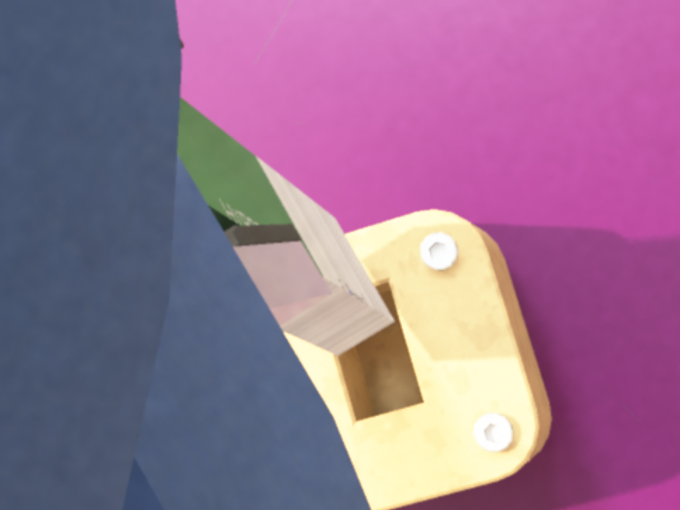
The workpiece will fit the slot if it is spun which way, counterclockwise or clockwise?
clockwise
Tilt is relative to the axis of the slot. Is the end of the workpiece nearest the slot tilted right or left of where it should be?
right
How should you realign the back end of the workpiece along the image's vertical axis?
Tilt it down
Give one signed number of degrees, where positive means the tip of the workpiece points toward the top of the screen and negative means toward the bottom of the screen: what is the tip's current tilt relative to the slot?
-7
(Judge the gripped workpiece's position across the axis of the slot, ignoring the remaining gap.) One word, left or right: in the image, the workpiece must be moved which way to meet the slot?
right
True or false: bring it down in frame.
True
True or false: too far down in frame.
False
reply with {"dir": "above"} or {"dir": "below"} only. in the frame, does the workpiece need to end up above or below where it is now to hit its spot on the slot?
{"dir": "below"}
